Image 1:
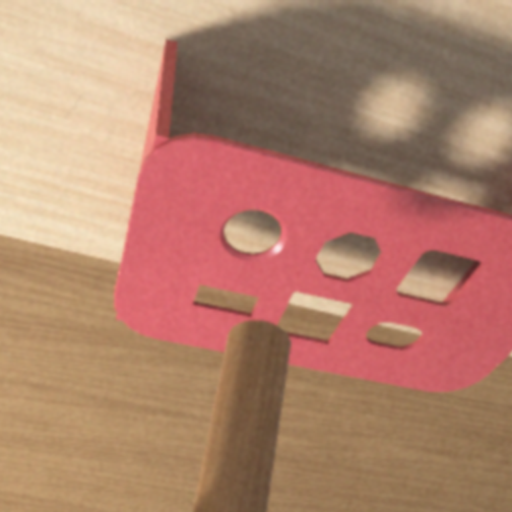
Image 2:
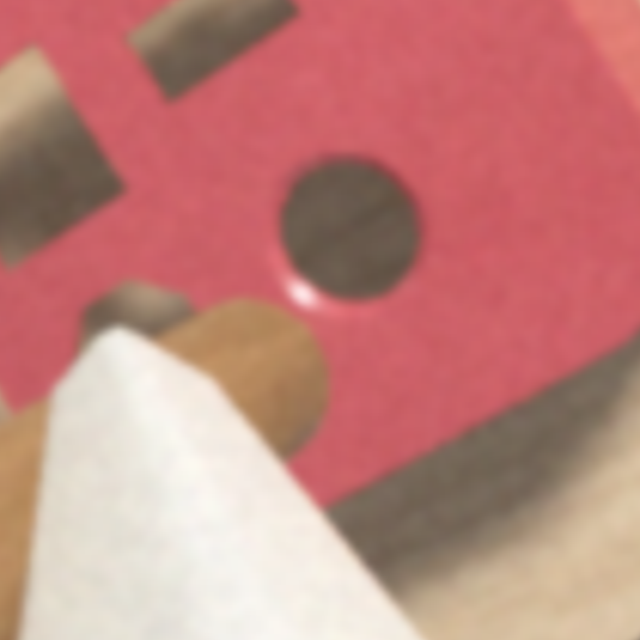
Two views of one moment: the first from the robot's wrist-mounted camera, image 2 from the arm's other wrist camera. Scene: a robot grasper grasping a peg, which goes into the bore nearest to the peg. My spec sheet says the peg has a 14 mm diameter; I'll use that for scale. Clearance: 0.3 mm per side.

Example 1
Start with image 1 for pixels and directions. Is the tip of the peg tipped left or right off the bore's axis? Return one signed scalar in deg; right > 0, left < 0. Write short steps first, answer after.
Tip at [260, 337]
30 mm back along its center line: [239, 454]
If it were straight, that would be at [260, 456]
The difference has a component of 21.3 px left
At about 5.04 px/mm, that's 21.3 / 5.04 = 4.2 mm
Its rear end leans asin(4.2 / 30) = 8° that way, so its tip points right
Final answer: 8
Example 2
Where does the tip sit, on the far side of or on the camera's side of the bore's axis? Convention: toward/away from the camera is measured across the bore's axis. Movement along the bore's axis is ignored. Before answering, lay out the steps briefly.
Image 1: tip at [260, 337], bore at [253, 235]
Image 2: tip at [250, 380], bore at [344, 235]
Let g be the gap along the axis, d the offset away from image 1's camera, and s the offset to the right in image 1
s ≈ 1.5 mm
In image 1 it looks 21.2 mm out along the axis: 0.67 g + 0.74 d = 21.2
In image 2 it looks 4.9 mm across the axis (down is positive): -0.97 d + 0.23 s = 4.9
Solving: g = 36.8 mm, d = -4.7 mm
Final answer: Camera's side
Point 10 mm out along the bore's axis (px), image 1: [253, 264]
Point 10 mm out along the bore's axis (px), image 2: [314, 258]
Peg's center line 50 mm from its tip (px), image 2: [51, 525]
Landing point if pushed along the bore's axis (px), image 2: [372, 277]
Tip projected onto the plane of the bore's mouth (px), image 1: [259, 220]
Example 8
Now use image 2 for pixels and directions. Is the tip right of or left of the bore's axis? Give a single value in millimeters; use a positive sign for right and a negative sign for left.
3.0
